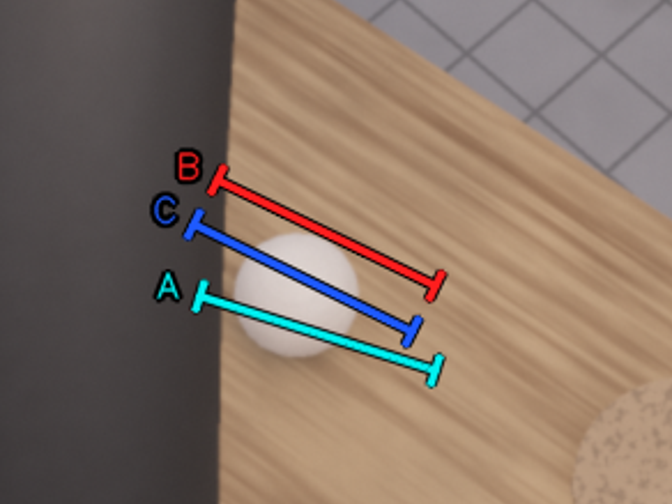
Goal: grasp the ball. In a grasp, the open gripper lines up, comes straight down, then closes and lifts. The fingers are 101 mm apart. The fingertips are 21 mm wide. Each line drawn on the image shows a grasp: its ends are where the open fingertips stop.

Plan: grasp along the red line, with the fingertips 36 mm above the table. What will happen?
It slips out as the fingers close.
